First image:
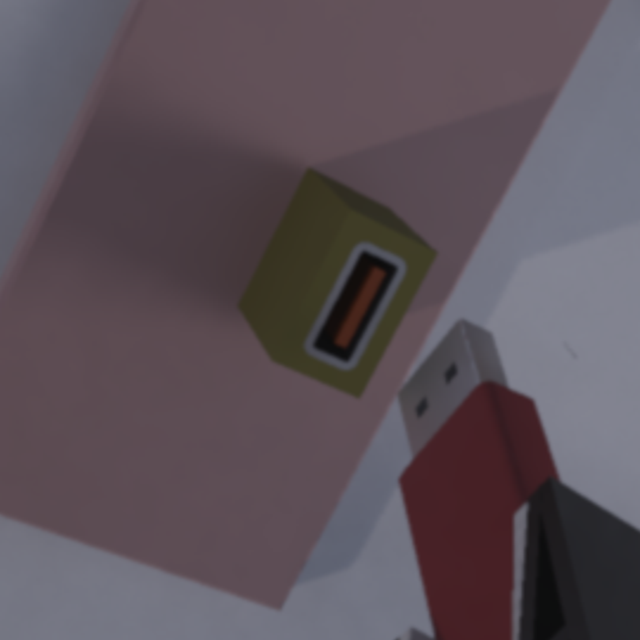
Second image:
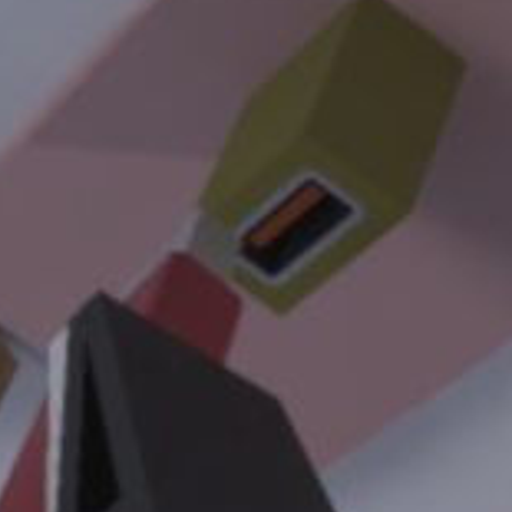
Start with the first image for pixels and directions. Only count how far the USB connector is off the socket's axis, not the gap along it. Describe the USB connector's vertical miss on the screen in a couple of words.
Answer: Too far down
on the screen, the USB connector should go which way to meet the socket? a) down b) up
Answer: b
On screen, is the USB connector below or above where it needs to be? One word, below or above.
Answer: below
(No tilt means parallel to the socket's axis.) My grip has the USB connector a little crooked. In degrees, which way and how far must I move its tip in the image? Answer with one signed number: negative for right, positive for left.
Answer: 7°
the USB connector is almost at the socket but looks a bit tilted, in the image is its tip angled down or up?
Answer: its tip is angled up.
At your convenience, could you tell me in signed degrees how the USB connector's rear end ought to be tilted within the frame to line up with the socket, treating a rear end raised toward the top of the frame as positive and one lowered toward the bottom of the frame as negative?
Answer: +20°
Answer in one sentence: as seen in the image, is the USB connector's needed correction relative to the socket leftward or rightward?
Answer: Its needed correction is leftward.
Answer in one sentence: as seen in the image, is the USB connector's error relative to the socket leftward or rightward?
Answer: Its error is rightward.
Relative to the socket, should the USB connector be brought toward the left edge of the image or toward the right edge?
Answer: It should be brought toward the left edge.
